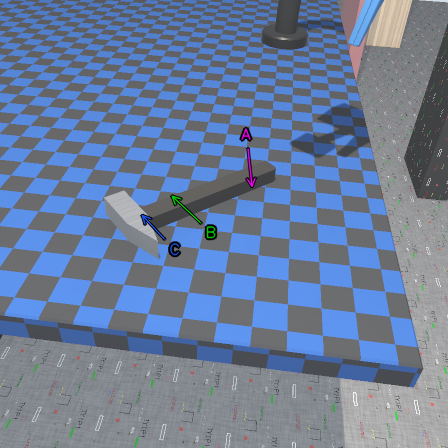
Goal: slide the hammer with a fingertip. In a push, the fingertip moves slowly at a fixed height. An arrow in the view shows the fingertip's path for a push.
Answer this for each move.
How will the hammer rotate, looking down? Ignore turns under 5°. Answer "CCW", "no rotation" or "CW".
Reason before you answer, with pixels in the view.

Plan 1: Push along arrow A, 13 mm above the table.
Center of mass: [141, 217]
Path: [247, 148] to [251, 186]
Looking along the push, its line passes 113 mm left of the center of mass.
Pushing on the left turns it clockwise.
Answer: CW
